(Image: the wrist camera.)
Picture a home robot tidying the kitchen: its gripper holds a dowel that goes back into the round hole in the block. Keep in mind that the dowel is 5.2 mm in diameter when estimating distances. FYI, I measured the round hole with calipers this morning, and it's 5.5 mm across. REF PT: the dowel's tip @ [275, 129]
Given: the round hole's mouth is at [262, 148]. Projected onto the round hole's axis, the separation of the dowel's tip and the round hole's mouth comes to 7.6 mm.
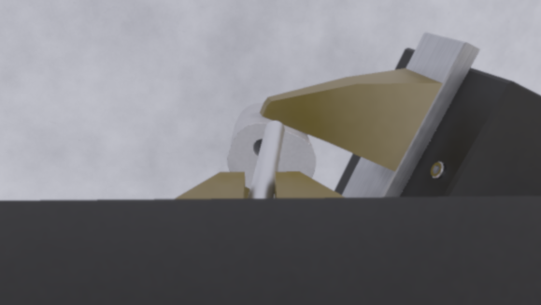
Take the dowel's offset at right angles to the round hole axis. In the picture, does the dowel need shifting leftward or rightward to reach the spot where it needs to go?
It needs shifting leftward.
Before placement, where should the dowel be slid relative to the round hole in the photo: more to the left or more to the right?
It should be slid more to the left.
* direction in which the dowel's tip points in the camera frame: [0.09, -0.52, 0.85]
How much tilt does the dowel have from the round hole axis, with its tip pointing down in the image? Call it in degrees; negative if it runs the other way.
-11.4
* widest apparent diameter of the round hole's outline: 19 px
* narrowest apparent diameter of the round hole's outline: 18 px
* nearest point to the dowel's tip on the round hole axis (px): [262, 155]
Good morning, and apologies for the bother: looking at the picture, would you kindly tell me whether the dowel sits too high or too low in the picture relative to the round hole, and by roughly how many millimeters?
Too high, by 7 mm
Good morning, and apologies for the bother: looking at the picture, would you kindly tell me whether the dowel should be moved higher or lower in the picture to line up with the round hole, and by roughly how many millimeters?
Lower, by 7 mm
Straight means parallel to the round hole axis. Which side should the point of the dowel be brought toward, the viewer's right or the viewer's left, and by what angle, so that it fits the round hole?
The viewer's left, 6.7°
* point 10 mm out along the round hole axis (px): [262, 158]
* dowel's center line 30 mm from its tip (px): [263, 187]
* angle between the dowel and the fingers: 6.9 degrees
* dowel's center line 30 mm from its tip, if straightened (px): [279, 161]
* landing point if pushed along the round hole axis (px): [274, 124]
